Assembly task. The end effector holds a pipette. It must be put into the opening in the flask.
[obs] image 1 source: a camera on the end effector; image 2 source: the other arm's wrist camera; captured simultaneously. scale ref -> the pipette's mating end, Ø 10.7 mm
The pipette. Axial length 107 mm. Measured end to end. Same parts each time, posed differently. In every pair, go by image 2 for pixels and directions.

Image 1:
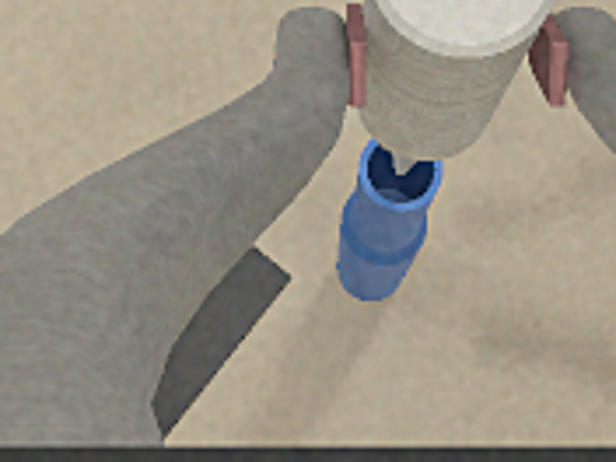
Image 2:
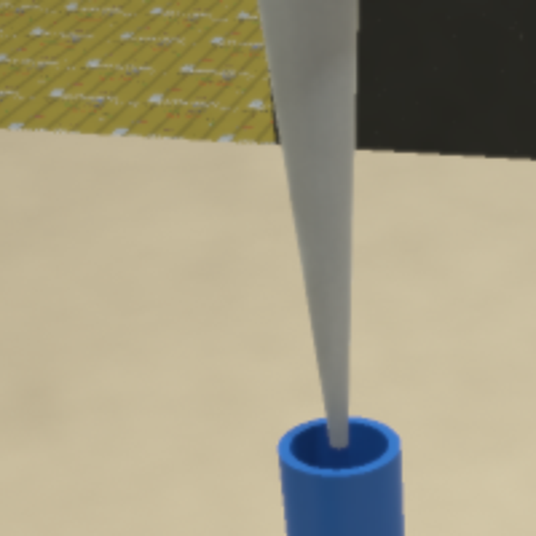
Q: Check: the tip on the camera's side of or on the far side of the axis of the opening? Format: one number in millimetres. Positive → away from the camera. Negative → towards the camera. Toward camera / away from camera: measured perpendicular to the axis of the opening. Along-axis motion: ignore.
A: 0
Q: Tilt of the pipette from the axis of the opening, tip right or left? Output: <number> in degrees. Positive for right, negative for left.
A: 0
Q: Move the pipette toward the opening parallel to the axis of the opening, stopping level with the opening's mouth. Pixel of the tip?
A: [339, 445]

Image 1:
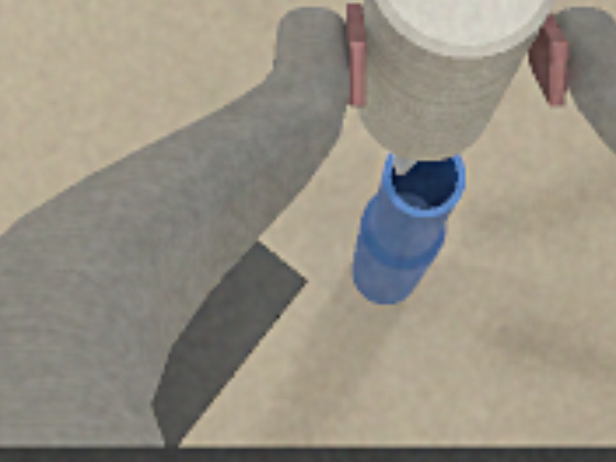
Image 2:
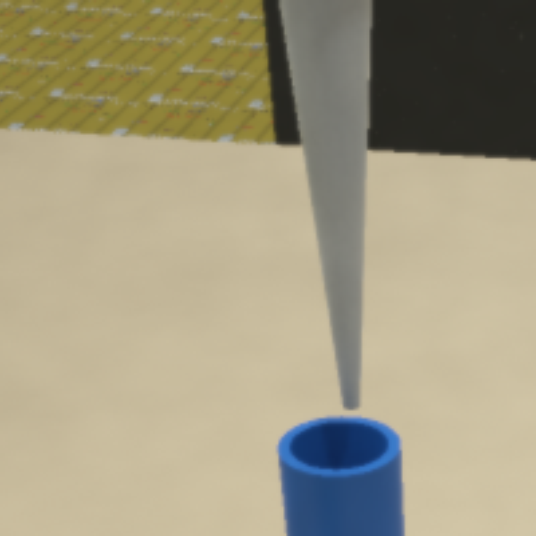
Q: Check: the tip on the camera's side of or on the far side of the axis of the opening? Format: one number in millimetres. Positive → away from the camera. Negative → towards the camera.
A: +4
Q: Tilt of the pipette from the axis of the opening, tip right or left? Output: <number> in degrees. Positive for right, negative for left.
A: 0
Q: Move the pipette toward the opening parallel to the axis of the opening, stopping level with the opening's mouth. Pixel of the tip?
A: [352, 428]
